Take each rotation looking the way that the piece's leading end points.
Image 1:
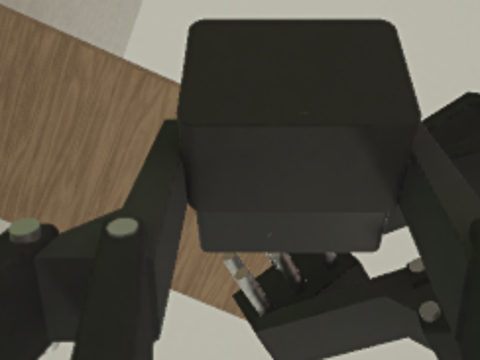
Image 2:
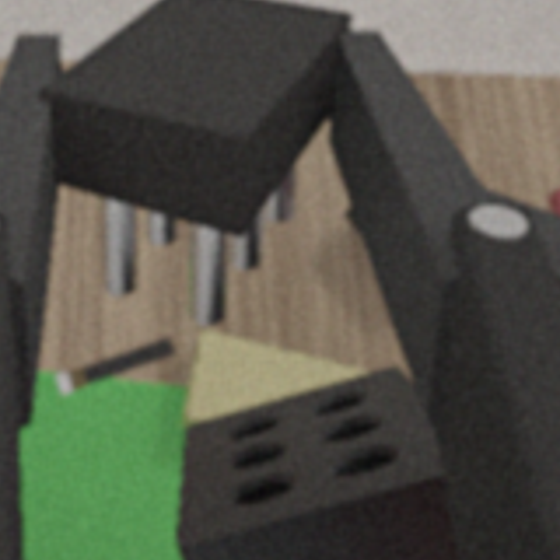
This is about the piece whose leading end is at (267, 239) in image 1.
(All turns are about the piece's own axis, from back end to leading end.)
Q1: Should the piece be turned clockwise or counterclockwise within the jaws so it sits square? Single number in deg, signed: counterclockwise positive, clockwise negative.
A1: 28
